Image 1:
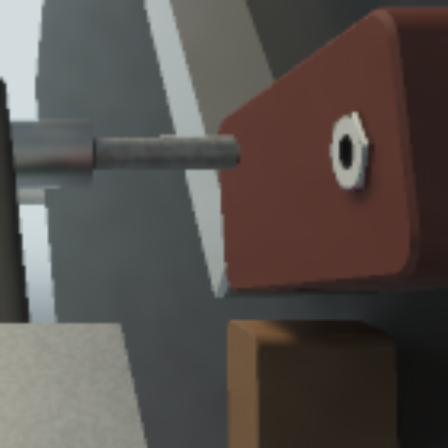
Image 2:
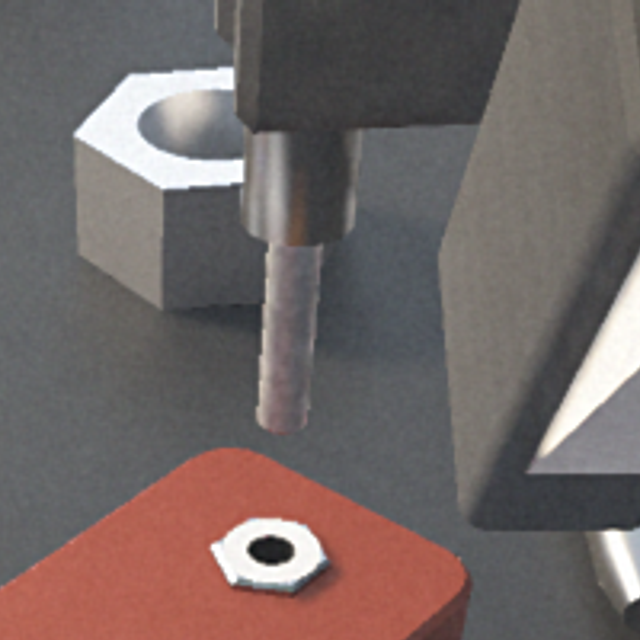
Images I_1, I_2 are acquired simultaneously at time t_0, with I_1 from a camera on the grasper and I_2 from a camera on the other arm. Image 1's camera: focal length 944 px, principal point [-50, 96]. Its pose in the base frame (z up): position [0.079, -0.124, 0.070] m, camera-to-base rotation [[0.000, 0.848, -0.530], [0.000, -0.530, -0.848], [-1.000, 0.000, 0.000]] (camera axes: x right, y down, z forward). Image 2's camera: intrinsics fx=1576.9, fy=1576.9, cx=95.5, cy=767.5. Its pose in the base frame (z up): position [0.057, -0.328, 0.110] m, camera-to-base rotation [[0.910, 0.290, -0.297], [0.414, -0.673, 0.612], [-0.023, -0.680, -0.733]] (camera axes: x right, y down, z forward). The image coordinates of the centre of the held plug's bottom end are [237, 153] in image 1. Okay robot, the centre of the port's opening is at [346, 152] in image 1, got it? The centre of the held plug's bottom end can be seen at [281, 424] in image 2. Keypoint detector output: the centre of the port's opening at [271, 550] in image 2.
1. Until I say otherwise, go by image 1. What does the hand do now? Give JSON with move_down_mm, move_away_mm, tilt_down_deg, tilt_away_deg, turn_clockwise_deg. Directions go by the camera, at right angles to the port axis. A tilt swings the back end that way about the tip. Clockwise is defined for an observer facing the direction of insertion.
{"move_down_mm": -0.1, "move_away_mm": 0.0, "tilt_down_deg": 0, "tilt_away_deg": 0, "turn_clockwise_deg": 0}

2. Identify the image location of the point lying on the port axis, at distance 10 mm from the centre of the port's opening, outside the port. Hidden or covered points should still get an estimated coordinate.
[263, 152]

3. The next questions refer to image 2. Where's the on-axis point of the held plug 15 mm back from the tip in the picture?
[294, 255]

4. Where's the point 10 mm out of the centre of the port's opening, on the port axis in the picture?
[278, 456]

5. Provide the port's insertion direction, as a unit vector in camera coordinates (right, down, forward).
[0.02, 0.68, 0.73]

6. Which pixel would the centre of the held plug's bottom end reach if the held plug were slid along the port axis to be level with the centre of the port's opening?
[272, 551]

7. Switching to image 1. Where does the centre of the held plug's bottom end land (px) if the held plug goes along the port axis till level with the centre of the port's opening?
[346, 153]

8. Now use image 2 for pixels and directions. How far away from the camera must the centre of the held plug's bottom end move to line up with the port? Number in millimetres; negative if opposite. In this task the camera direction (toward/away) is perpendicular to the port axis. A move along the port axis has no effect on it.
0
